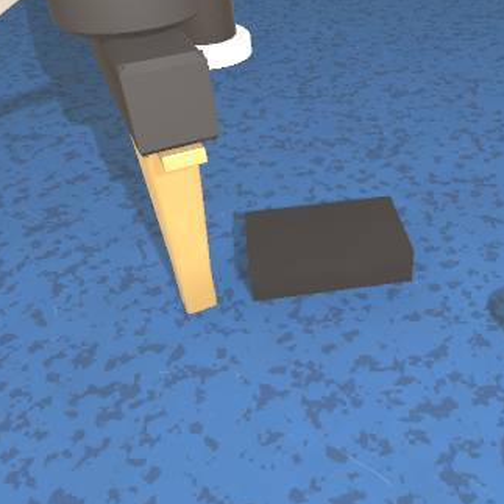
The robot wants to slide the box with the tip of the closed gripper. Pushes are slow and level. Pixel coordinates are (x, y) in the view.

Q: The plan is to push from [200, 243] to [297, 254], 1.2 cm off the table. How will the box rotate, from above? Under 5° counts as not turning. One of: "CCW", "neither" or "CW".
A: CCW
